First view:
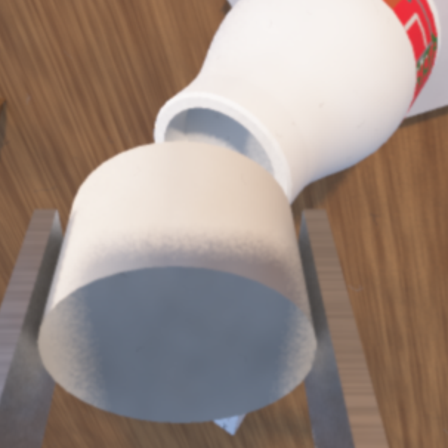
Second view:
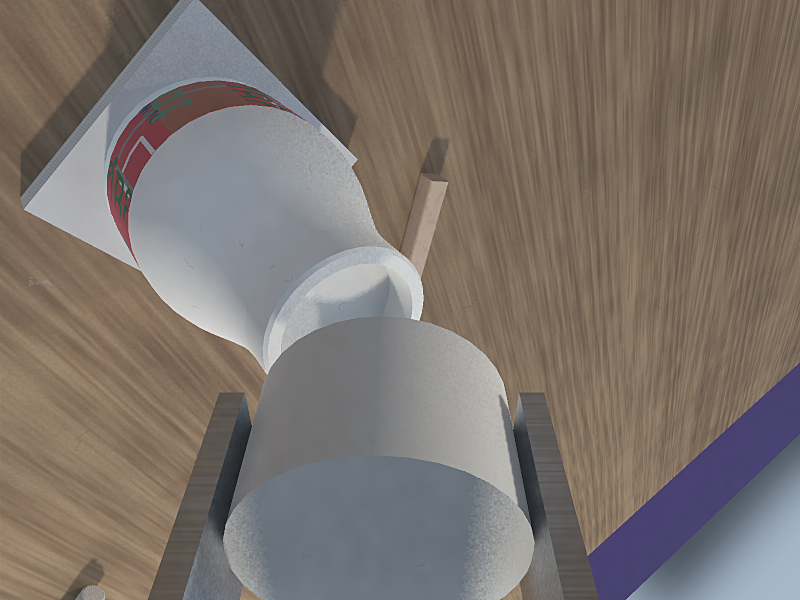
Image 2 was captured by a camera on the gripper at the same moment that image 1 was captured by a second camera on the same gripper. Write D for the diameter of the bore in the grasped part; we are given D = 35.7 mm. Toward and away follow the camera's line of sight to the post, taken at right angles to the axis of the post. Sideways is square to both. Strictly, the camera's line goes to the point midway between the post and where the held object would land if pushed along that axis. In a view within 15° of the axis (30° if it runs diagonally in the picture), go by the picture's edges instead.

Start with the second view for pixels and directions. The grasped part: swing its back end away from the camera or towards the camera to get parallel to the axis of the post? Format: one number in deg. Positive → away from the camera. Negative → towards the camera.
17
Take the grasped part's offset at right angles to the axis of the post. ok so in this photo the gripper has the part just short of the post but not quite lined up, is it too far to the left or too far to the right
too far to the left
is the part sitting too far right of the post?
no
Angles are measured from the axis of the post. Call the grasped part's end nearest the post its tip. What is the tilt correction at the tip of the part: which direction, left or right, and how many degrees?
Left, 29°
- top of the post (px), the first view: (216, 165)
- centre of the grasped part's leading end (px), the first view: (182, 226)
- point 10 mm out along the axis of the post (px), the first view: (190, 192)
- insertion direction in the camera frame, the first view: [0.55, -0.49, 0.68]
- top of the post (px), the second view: (350, 330)
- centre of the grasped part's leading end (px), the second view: (384, 411)
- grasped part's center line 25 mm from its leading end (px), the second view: (379, 551)
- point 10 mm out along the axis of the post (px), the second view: (378, 360)
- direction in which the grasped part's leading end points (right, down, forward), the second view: [0.00, -0.59, 0.81]
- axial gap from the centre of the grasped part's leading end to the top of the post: 19.9 mm
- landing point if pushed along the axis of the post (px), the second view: (328, 345)
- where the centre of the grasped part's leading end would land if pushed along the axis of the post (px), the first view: (236, 168)
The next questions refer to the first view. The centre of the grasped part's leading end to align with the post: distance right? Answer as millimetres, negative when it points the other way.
-3.5
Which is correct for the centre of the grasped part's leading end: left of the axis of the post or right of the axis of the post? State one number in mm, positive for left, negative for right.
-3.5
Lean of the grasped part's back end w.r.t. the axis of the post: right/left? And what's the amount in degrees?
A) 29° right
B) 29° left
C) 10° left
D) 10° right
A
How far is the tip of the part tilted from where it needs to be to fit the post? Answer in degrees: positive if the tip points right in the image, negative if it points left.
-29°
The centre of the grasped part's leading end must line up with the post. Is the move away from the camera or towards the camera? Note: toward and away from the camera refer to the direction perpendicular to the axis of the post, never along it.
away
